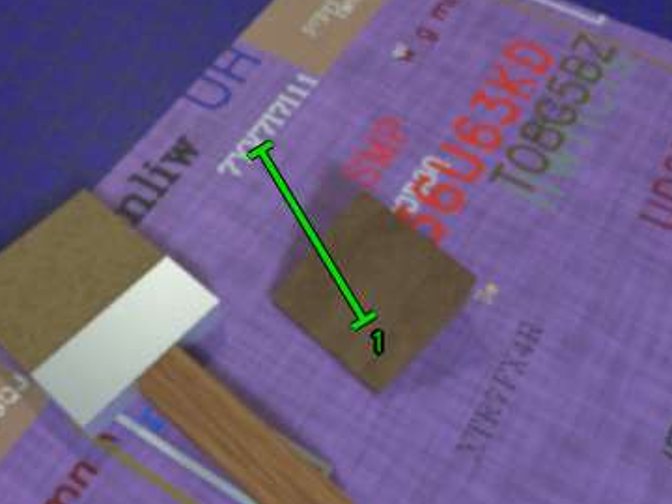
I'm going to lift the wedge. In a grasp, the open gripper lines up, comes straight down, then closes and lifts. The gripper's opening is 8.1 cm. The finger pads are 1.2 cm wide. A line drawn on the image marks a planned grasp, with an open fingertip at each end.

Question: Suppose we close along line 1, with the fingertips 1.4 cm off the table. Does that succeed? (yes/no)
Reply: no
